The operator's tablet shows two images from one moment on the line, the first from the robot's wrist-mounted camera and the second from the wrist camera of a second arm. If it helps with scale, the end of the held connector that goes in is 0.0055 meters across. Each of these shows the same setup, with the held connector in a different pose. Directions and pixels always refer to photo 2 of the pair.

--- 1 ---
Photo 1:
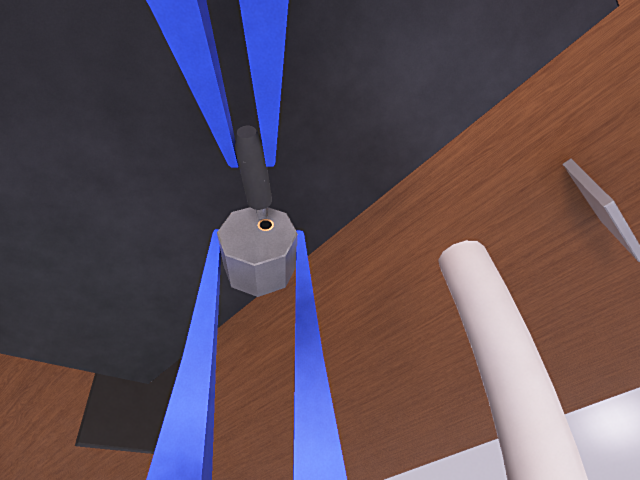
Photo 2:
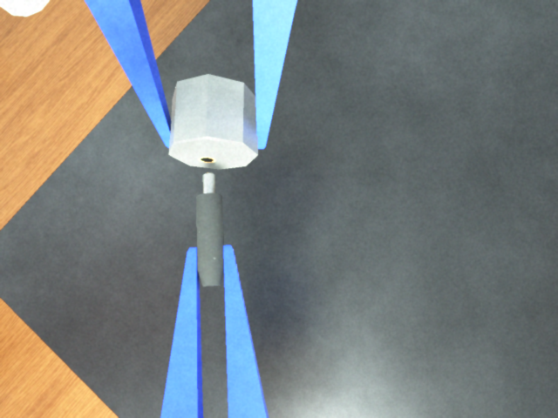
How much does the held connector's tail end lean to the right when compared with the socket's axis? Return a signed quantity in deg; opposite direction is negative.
+3
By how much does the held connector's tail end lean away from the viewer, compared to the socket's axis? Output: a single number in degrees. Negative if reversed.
-4
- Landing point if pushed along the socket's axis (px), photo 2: (209, 159)

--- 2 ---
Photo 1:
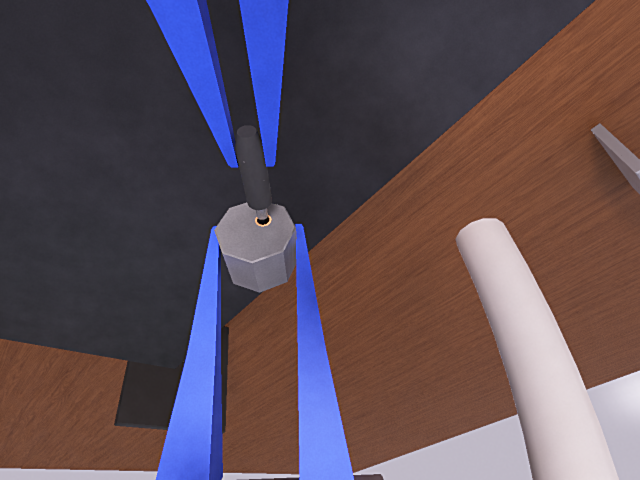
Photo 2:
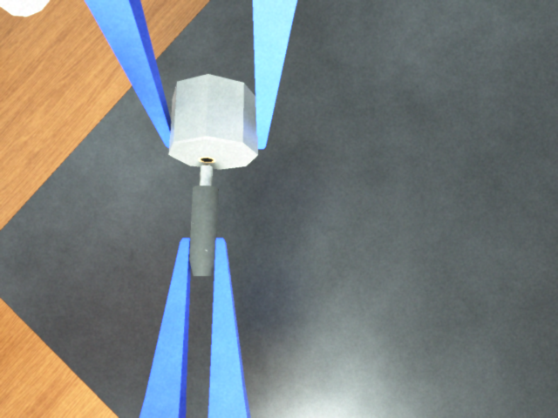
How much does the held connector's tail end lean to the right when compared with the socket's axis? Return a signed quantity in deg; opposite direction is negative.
0
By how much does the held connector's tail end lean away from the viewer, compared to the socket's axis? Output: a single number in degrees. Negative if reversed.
0
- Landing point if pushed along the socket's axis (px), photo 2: (207, 159)

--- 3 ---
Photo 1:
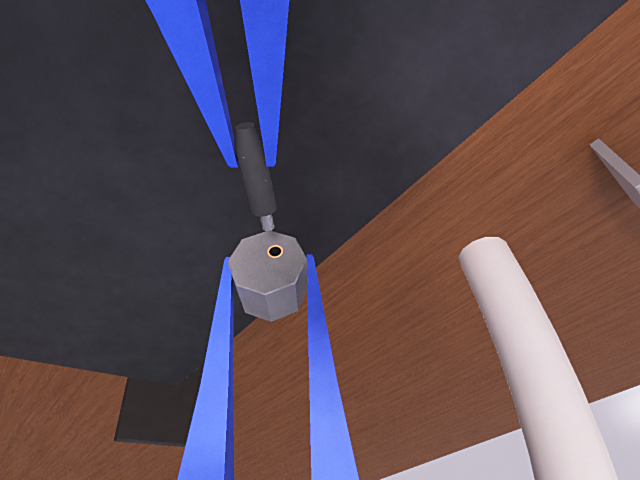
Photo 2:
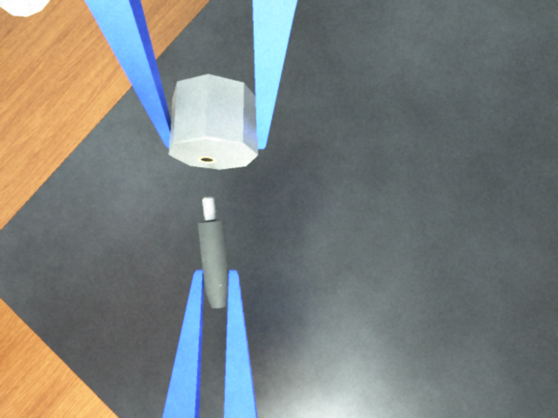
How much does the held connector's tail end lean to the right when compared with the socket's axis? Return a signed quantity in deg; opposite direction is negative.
+8
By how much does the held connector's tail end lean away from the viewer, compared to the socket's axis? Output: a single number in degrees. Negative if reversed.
+13
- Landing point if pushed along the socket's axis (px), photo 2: (209, 159)

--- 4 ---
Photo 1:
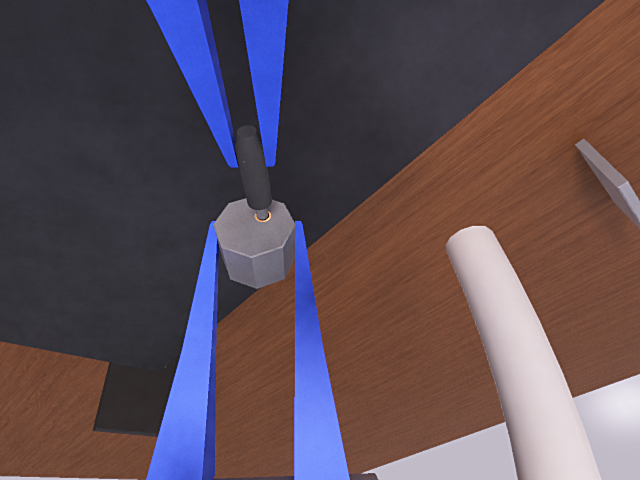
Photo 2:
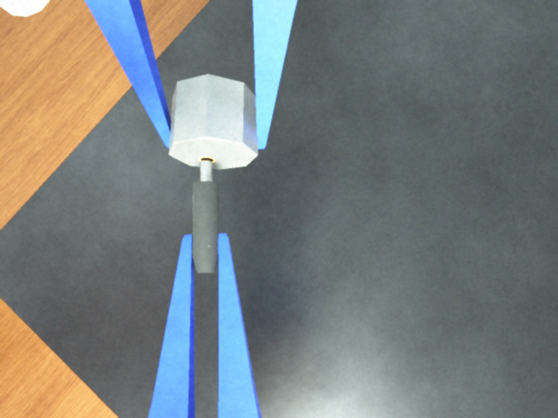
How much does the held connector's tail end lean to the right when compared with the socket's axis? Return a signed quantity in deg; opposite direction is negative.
+2
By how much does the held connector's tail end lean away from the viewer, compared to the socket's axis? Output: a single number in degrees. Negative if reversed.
-1
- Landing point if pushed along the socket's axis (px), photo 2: (206, 158)

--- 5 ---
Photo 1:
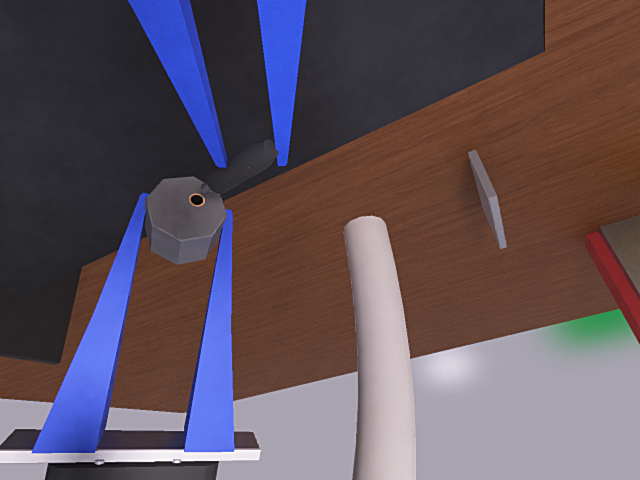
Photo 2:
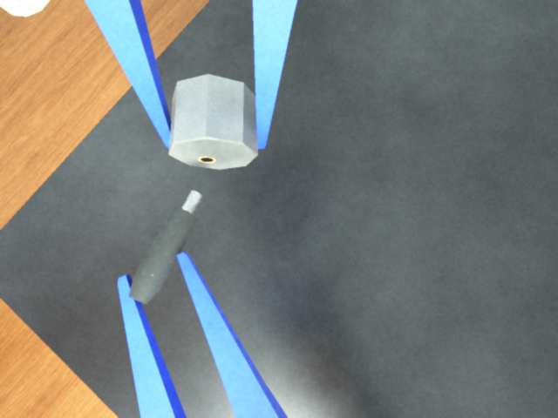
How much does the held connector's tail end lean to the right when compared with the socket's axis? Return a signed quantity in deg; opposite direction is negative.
-25
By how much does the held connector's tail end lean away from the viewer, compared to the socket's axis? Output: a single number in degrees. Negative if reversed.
-4
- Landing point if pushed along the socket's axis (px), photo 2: (199, 156)

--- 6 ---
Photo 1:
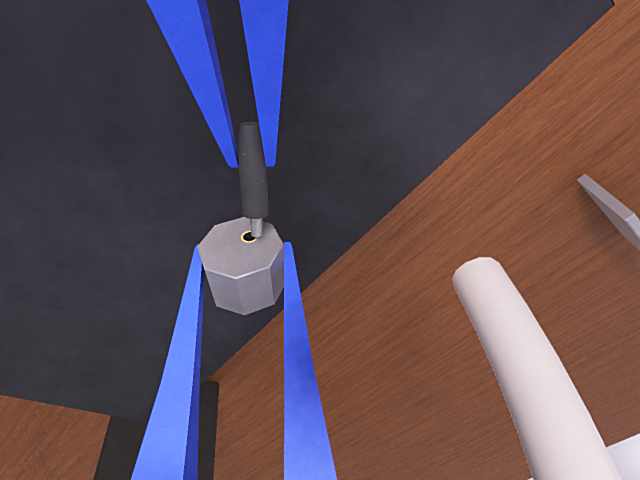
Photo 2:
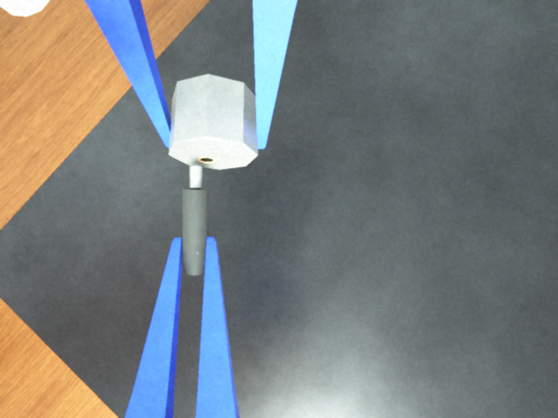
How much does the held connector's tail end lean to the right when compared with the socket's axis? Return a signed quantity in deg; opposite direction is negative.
+2
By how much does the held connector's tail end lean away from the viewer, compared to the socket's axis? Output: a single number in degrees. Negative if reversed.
+17
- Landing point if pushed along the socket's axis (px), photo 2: (196, 157)
